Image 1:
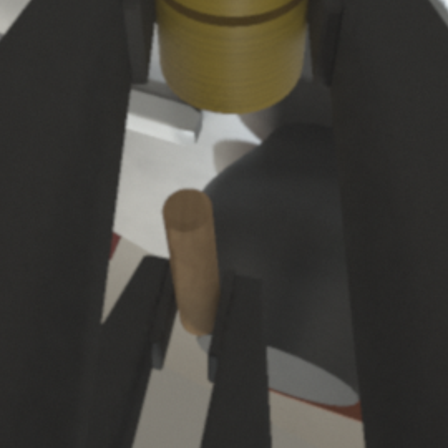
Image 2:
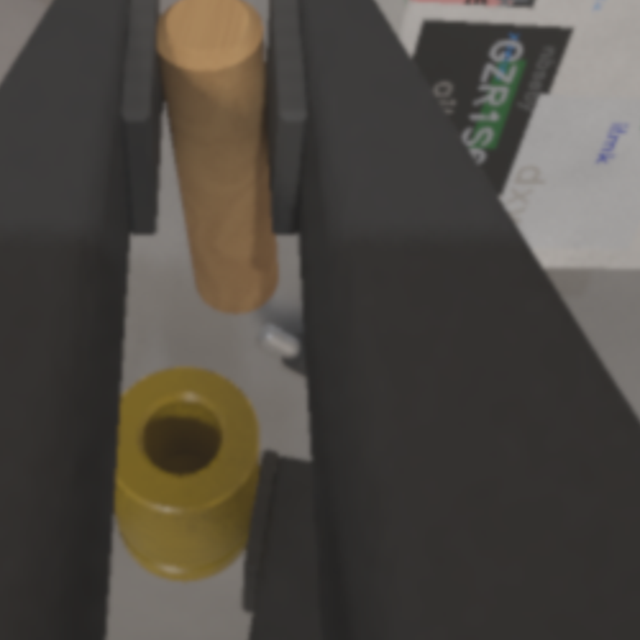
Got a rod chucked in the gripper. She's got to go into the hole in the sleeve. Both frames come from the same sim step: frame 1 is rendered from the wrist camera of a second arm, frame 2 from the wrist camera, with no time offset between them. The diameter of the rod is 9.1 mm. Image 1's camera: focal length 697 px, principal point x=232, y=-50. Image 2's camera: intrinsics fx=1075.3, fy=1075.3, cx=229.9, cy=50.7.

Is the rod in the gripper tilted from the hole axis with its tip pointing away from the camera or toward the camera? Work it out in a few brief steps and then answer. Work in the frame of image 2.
Tip at x=237, y=282
30 mm back along its center line: x=216, y=100
If it were straight, that would be at x=238, y=84
The difference has a component of 13.9 px toward the camera
At about 7.87 px/mm, that's 13.9 / 7.87 = 1.8 mm
Its back end leans asin(1.8 / 30) = 3° that way, so its tip points away from the camera
Final answer: away
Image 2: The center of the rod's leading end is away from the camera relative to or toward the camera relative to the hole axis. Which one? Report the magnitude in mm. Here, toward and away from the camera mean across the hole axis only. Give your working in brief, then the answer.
Image 2: tip at x=237, y=282, hole at x=182, y=434
Image 1: tip at x=186, y=205, hole at x=231, y=57
Let g be the gap along the axis, d the offset away from image 2's camera, and s the offset to the right in image 2
s ≈ 7.2 mm
In image 2 it looks 15.0 mm out along the axis: 0.47 g + 0.88 d - 0.04 s = 15.0
In image 1 it looks 26.7 mm out along the axis: 0.66 g - 0.73 d - 0.17 s = 26.7
Solving: g = 38.7 mm, d = -3.3 mm
Final answer: toward, 3.3 mm
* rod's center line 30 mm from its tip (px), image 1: x=197, y=292
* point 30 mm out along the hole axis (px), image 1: x=229, y=172
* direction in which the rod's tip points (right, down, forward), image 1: [-0.04, -0.81, -0.58]
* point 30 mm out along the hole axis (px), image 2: x=174, y=305
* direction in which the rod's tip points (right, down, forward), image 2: [0.07, 0.69, 0.72]
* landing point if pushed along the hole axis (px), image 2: x=236, y=454
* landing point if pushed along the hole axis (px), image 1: x=178, y=65
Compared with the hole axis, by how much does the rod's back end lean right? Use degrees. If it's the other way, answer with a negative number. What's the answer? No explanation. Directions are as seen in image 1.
+3
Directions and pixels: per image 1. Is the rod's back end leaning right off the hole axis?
yes
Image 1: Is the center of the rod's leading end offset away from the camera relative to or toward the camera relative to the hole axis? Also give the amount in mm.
toward, 1.1 mm
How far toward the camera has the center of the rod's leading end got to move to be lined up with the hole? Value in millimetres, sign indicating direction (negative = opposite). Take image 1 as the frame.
-1.1
